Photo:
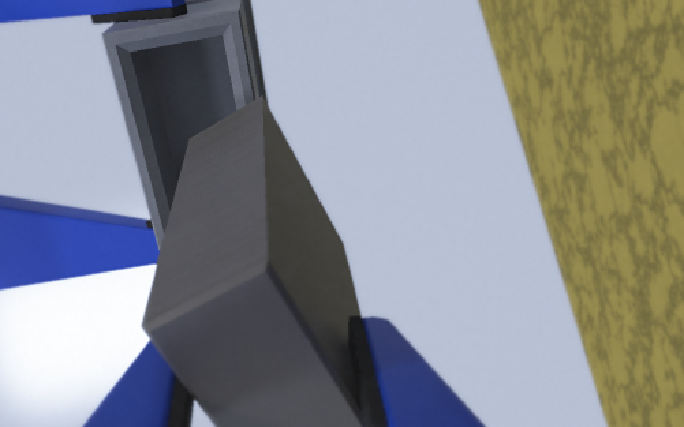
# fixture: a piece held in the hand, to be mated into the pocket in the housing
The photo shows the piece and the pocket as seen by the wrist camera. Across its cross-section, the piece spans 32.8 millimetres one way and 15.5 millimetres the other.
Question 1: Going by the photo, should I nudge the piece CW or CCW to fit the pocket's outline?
Nudge it 20° CW.
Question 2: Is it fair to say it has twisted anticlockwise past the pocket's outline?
Yes
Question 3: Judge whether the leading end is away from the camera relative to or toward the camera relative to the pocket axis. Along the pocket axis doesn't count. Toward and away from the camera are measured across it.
away
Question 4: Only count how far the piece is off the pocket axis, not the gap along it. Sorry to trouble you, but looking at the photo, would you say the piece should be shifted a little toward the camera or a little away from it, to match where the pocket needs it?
toward
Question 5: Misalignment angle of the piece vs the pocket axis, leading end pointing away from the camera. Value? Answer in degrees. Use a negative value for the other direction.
0
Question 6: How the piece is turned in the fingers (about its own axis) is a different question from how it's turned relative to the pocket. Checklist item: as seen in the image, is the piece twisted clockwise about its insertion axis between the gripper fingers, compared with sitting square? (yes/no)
No
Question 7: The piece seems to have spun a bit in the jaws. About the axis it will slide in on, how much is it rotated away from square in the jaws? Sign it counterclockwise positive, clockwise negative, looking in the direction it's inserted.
27°
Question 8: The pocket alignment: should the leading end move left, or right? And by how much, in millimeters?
left, 15.3 mm
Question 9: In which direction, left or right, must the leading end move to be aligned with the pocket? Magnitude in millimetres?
left, 15.3 mm
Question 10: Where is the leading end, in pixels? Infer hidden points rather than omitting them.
(269, 192)
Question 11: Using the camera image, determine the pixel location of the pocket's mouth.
(195, 139)
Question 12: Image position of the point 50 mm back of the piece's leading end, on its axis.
(275, 312)
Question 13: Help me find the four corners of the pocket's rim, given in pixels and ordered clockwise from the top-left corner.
(128, 53), (222, 36), (256, 215), (172, 229)
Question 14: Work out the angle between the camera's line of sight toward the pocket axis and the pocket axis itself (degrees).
16°
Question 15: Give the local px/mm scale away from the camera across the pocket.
5.1
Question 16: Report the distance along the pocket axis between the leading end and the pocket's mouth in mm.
8.7 mm
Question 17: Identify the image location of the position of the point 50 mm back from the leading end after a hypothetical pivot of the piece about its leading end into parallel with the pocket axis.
(273, 309)
